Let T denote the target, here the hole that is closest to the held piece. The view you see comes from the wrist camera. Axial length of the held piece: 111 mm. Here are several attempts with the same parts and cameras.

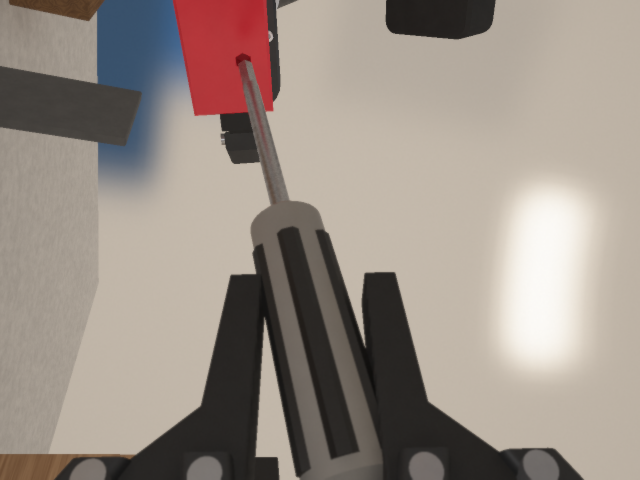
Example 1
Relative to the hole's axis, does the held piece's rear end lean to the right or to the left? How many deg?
Right, 6.9 degrees
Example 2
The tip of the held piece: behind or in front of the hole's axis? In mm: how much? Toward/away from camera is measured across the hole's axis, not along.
In front, 4.1 mm
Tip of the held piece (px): (245, 66)
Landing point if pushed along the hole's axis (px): (244, 47)

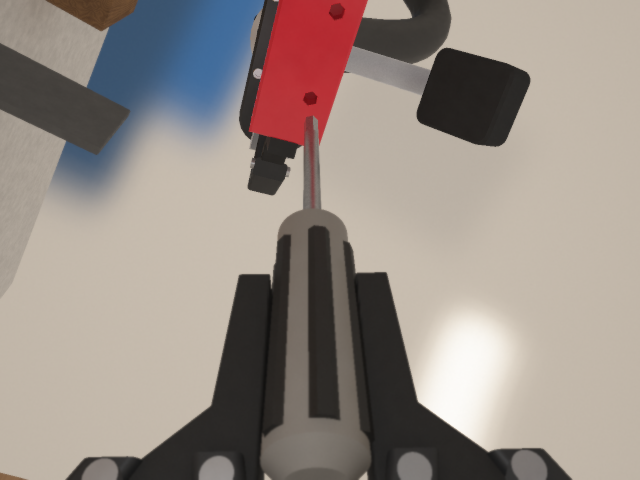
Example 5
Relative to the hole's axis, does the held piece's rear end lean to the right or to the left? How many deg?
Left, 0.1 degrees
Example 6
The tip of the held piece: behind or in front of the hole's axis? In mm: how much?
0.0 mm
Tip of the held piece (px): (311, 121)
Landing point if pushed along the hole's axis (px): (310, 98)

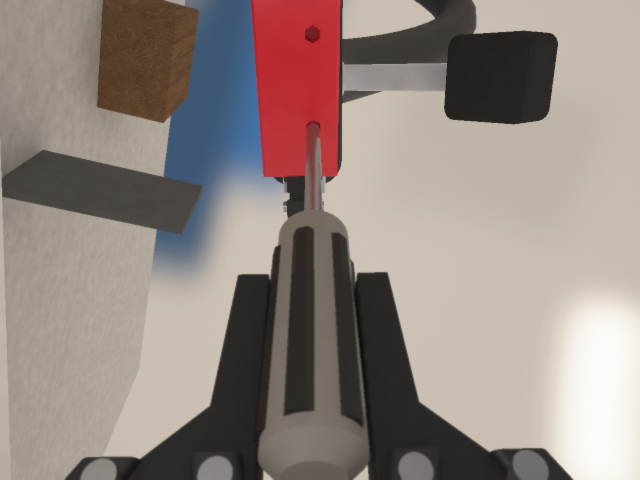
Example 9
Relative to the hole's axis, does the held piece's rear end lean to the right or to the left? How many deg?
Left, 0.5 degrees
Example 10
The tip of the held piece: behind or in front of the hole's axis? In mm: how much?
In front, 2.2 mm
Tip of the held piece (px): (313, 128)
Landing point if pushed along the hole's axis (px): (313, 121)

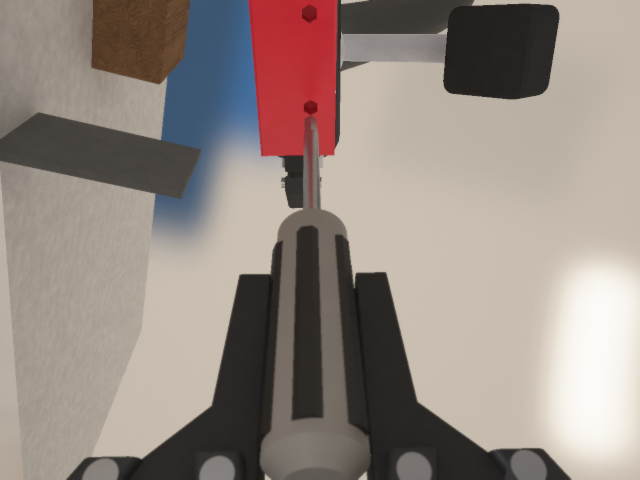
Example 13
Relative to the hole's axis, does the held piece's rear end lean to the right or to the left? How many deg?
0.0 degrees
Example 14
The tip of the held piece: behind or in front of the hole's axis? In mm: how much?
0.0 mm
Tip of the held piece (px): (310, 121)
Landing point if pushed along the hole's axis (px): (310, 107)

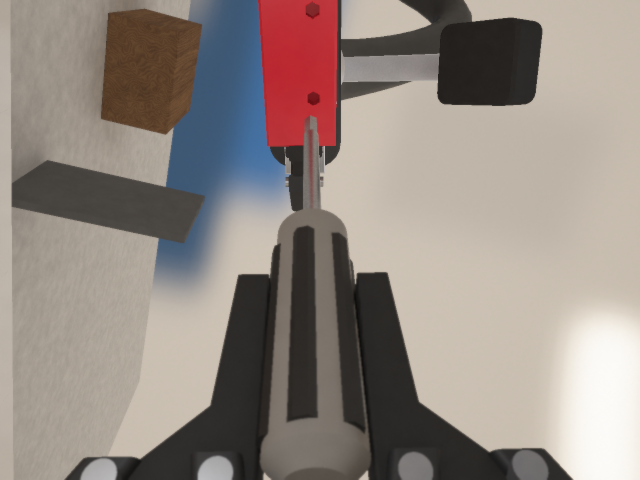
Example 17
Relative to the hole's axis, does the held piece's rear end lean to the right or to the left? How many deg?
Right, 0.1 degrees
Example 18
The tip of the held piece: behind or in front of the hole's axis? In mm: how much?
In front, 0.5 mm
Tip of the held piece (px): (310, 121)
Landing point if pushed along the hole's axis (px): (310, 97)

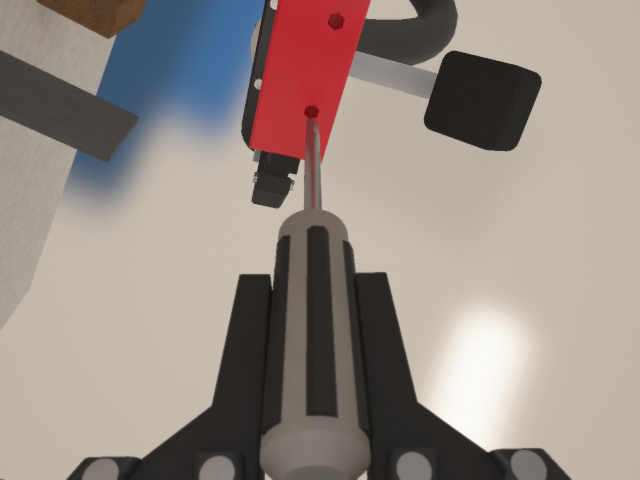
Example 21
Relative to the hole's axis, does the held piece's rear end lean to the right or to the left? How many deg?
Left, 0.2 degrees
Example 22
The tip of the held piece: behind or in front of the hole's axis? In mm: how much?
0.0 mm
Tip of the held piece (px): (312, 123)
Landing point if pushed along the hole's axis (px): (311, 112)

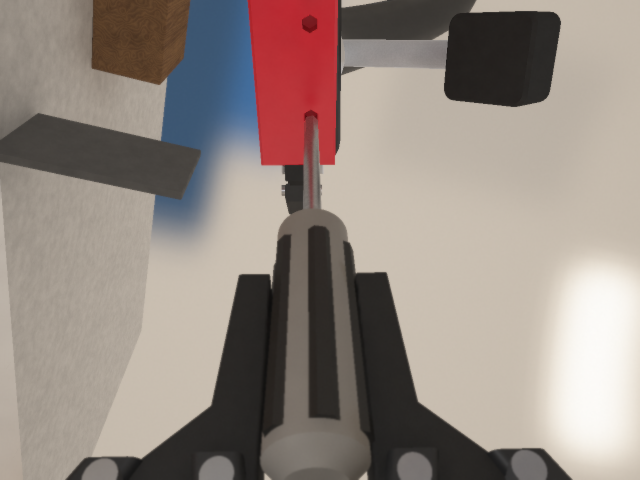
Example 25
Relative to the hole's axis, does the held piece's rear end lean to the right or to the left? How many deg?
0.0 degrees
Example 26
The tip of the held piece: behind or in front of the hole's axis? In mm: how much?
In front, 2.1 mm
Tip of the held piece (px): (311, 121)
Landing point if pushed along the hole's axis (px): (310, 111)

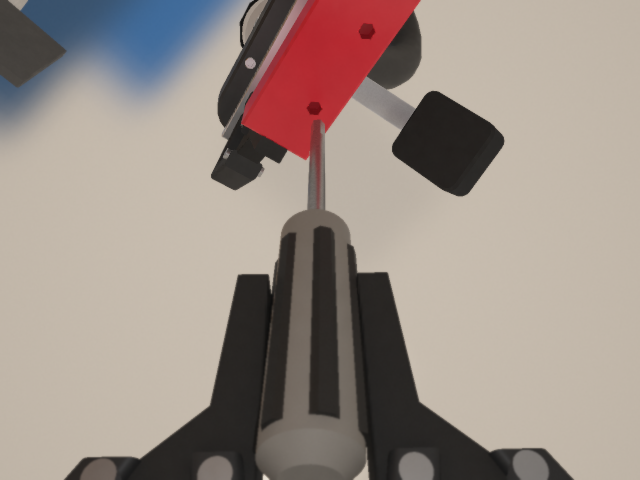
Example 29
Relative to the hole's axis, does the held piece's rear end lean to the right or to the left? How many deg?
Left, 1.4 degrees
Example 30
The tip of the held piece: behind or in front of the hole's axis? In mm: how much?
Behind, 1.0 mm
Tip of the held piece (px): (317, 125)
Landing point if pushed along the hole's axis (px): (317, 111)
